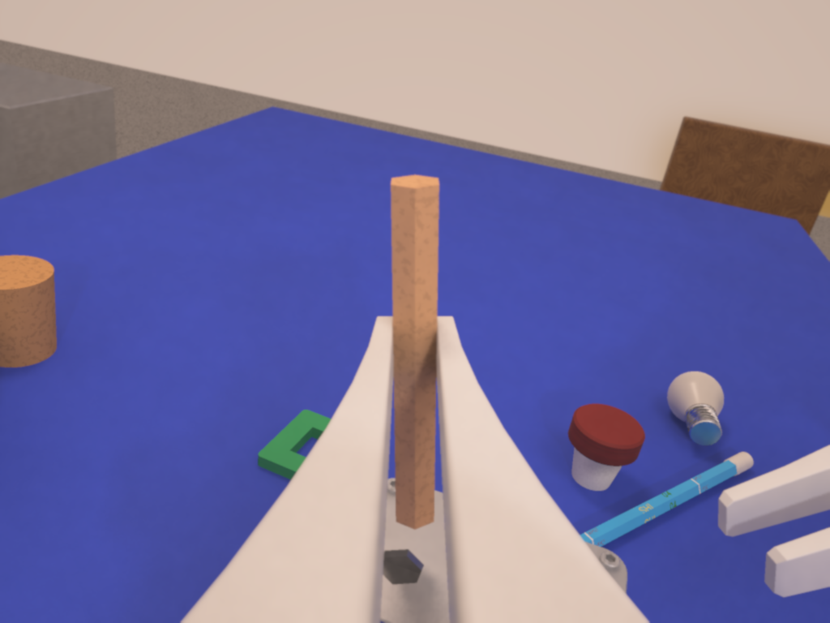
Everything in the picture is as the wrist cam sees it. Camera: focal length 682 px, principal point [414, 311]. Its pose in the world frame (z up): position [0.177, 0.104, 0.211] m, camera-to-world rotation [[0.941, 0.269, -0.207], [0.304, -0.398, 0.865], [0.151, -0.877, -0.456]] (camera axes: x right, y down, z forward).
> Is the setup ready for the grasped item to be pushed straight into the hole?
Not yet. Tilt the grasped item's top 9.0 degrees right, pivoting on its tip. Turn it 17.7 degrees clockwise, as seen from its top. Shift the grasped item 1 mm left and 2 mm to the near side. Then push it straight in.
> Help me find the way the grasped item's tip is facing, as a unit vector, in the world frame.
[0.16, 0.00, -0.99]
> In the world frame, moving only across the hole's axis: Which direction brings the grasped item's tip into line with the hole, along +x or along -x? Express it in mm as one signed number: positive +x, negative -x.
-1
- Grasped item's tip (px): [414, 514]
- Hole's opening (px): [400, 566]
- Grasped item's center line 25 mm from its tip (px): [414, 434]
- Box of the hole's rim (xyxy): [377, 549, 423, 584]
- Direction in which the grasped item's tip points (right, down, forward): [0.00, 0.91, 0.42]
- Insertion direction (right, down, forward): [-0.15, 0.88, 0.46]
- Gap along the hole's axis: 17 mm
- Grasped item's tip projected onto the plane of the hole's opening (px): [405, 561]
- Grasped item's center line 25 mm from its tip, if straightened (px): [430, 438]
